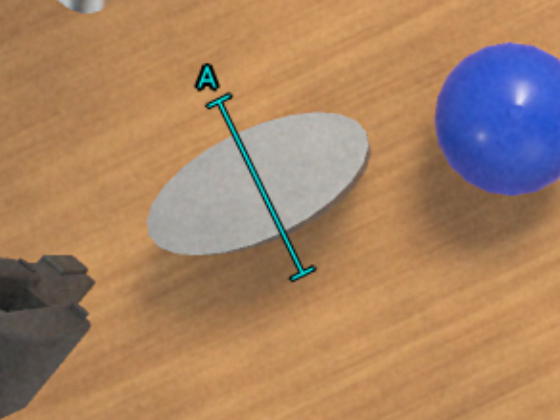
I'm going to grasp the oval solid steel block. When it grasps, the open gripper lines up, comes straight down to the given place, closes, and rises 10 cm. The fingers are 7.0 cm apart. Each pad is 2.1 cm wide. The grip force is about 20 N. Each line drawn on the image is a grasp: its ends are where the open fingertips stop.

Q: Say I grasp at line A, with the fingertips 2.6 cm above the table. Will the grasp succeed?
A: Yes.
